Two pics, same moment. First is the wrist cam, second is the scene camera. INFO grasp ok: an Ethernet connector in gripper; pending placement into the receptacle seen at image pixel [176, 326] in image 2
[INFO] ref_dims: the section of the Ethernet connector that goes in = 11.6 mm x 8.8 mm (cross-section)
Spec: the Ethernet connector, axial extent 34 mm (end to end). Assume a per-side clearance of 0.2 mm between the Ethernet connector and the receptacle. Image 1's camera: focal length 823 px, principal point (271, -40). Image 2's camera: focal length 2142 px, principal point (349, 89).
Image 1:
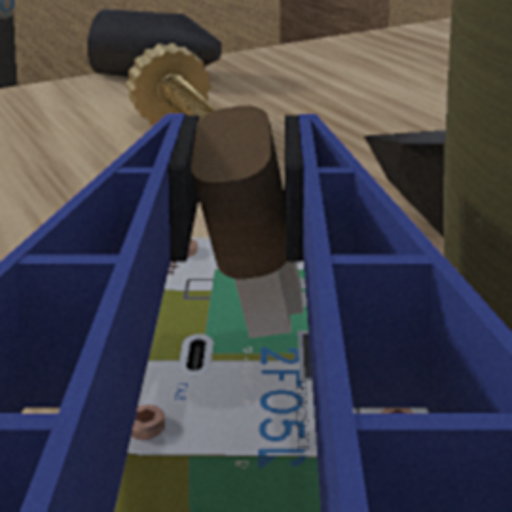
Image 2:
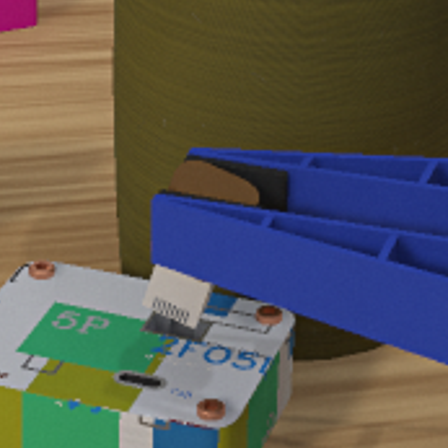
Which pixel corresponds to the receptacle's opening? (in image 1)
(324, 355)
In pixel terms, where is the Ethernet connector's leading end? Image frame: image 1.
(269, 306)
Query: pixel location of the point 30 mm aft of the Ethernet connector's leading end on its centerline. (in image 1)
(235, 162)
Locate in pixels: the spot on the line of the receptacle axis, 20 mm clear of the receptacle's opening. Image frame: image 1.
(325, 243)
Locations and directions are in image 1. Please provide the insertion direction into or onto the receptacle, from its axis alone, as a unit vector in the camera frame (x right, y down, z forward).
[0.00, 0.99, 0.16]
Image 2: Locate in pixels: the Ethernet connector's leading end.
(173, 307)
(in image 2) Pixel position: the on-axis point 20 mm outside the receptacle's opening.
(179, 242)
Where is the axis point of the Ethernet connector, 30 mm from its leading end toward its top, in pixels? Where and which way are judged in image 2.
(210, 202)
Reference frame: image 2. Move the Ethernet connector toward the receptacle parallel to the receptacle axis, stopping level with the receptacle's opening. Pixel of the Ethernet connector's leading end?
(172, 351)
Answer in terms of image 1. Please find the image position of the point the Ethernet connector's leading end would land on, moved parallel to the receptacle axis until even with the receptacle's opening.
(269, 364)
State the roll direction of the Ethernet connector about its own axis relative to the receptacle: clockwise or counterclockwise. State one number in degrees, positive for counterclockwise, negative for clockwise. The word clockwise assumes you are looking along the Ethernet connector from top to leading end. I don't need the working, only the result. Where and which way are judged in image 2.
0
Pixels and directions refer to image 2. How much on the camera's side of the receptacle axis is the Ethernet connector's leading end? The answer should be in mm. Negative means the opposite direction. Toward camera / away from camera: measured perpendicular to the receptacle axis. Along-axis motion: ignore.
9.3
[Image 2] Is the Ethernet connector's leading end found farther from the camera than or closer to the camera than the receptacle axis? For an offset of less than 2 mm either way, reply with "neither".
Closer
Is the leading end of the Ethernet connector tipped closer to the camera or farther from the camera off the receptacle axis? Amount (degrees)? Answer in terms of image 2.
Farther, 15°
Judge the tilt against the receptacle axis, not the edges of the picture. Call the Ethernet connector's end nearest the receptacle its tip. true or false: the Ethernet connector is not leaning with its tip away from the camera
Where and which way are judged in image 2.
false
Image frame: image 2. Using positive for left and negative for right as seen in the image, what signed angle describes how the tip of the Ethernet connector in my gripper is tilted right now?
13°
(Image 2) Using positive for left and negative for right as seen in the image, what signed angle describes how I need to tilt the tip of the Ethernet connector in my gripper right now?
-13°
